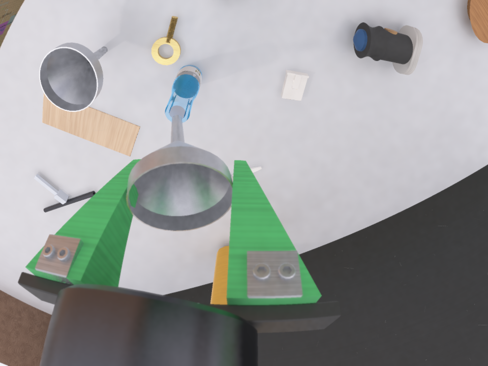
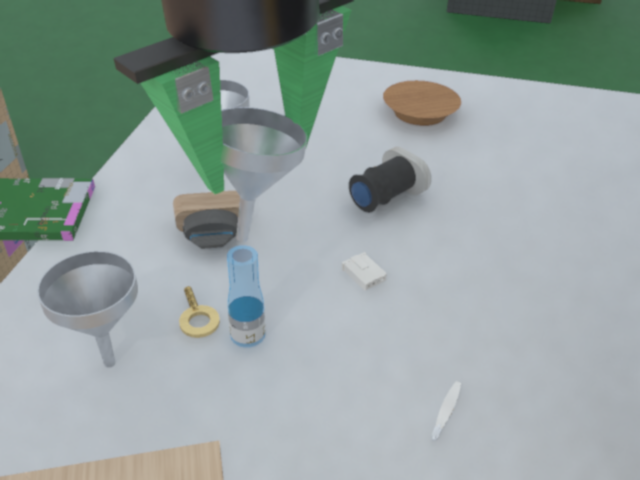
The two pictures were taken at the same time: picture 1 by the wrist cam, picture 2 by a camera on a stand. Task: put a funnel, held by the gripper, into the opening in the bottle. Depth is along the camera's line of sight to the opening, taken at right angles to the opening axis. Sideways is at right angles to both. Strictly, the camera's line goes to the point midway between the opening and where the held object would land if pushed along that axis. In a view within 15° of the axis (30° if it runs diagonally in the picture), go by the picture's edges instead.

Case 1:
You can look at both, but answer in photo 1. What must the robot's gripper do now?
Swing the funnel's rear end 10.1° left, pivoting on its tip. Move the funnel 2 mm away from the camera. Then guide it straight in.
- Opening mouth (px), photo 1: (177, 112)
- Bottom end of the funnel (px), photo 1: (176, 119)
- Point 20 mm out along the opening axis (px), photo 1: (172, 128)
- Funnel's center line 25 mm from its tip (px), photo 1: (177, 142)
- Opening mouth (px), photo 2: (242, 255)
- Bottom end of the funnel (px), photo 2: (242, 238)
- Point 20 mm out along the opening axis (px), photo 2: (240, 229)
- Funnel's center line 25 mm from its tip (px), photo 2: (247, 202)
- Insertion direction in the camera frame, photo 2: [-0.02, 0.76, 0.65]
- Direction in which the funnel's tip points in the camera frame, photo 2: [-0.18, 0.80, 0.58]
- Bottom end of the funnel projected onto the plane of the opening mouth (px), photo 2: (243, 252)
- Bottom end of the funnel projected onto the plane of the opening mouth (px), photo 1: (179, 110)
